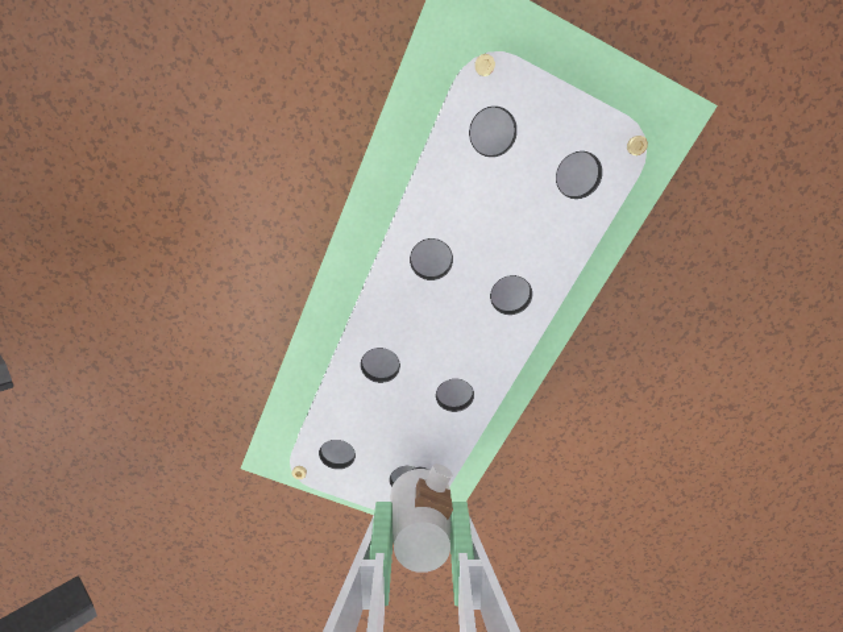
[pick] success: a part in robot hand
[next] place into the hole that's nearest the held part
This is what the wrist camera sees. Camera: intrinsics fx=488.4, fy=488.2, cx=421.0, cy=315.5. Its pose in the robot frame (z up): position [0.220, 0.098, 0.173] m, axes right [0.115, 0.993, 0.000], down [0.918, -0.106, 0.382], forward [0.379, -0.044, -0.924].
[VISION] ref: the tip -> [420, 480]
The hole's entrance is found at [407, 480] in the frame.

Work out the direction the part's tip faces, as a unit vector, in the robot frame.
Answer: [0.19, -0.04, -0.98]
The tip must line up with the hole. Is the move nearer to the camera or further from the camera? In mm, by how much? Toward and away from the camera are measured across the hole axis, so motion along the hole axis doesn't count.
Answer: Further, 1 mm
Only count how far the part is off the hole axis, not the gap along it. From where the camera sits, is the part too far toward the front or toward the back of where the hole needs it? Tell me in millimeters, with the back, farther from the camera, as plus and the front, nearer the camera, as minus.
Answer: -1 mm
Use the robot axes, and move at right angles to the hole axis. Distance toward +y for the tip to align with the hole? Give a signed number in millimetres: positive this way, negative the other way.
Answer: -5
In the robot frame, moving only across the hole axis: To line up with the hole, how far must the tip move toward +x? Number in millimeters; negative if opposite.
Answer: 1
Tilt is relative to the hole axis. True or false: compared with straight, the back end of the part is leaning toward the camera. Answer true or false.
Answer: true
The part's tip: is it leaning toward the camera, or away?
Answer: away
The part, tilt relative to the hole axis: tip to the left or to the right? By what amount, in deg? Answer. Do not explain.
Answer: Left, 0.8°
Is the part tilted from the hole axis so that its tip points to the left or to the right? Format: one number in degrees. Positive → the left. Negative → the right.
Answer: 0.8
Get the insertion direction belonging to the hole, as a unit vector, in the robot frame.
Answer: [0.00, 0.00, -1.00]
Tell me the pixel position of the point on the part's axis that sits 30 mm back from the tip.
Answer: [421, 532]
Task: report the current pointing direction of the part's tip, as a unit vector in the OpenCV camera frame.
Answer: [-0.02, -0.20, 0.98]
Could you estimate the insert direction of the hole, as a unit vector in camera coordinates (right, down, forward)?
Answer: [0.00, -0.38, 0.92]
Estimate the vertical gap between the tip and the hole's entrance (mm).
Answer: 1 mm
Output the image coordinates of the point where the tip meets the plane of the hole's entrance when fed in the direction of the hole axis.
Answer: [420, 477]
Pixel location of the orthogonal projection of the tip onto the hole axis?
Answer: [407, 482]
